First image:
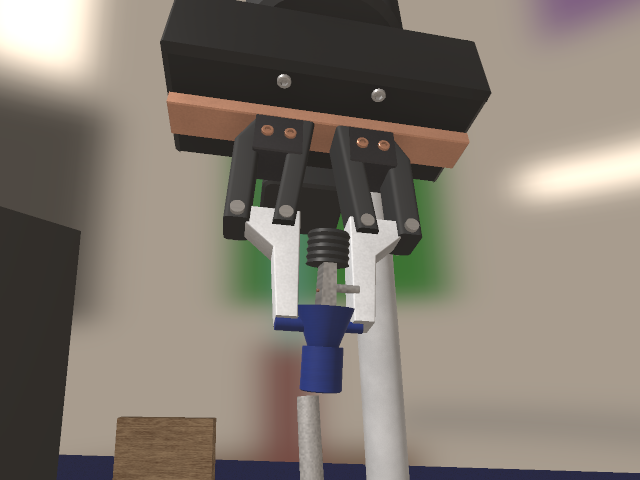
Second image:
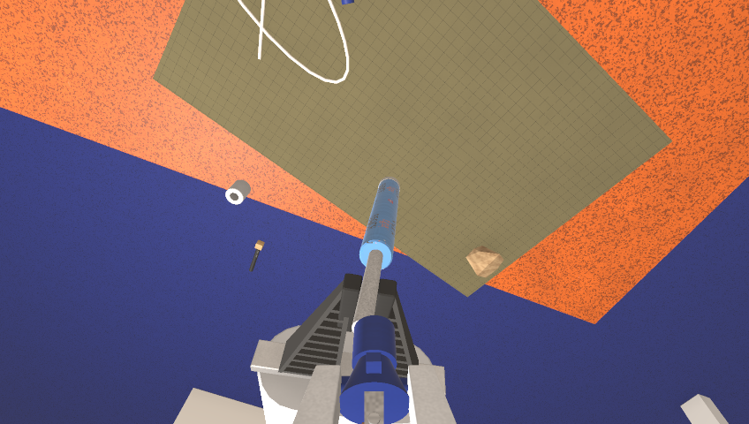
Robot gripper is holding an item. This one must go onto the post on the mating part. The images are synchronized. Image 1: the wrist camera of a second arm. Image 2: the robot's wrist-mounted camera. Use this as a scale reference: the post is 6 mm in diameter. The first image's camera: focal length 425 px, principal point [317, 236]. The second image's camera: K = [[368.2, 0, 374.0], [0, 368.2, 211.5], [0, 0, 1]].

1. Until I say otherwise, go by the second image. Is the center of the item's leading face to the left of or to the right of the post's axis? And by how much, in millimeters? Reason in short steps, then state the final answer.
Leading end at [374, 329], post at [361, 328]
Gap along the axis ≈ 1.3 mm
Pushed straight on, it lands at [374, 326]
Its miss has a component of 12.4 px to the right
Scale that way ≈ 3.44 px/mm
Offset = 12.4 / 3.44 = 3.6 mm
Final answer: 3.6 mm right
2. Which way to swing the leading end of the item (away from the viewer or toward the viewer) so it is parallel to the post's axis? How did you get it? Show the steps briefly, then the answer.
Leading end at [374, 329]
20 mm back along its center line: [374, 394]
If it were straight, that would be at [366, 383]
The difference has a component of 11.0 px away from the viewer
At about 3.25 px/mm, that's 11.0 / 3.25 = 3.4 mm
Its back end leans asin(3.4 / 20) = 10° that way, so its leading end points toward the viewer
Final answer: away
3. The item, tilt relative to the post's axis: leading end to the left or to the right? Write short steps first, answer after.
Leading end at [374, 329]
20 mm back along its center line: [374, 394]
If it were straight, that would be at [366, 383]
The difference has a component of 9.7 px to the right
At about 4.22 px/mm, that's 9.7 / 4.22 = 2.3 mm
Its back end leans asin(2.3 / 20) = 7° that way, so its leading end points to the left
Final answer: left
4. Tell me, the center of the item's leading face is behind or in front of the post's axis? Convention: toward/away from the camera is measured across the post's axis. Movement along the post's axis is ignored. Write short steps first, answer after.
The second image: leading end at [374, 329], post at [361, 328]
The first image: leading end at [320, 390], post at [307, 396]
Let g be the gap along the axis, d the offset away from the second image's camera, and s the offset to the right in the second image
s ≈ 3.6 mm
In the second image it looks -0.6 mm out along the axis: 0.62 g + 0.79 d - 0.02 s = -0.6
In the first image it looks 1.2 mm out along the axis: 1.0 g + 0.05 d = 1.2
Solving: g = 1.3 mm, d = -1.7 mm
Final answer: in front
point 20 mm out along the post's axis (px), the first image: [304, 322]
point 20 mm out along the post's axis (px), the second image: [351, 381]
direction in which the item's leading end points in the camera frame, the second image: [0.00, -0.51, 0.86]
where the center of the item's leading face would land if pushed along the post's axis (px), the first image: [320, 395]
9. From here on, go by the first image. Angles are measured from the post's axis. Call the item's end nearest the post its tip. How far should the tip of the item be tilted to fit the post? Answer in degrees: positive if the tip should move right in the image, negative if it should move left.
+7°
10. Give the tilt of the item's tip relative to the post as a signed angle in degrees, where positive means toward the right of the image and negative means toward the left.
-7°
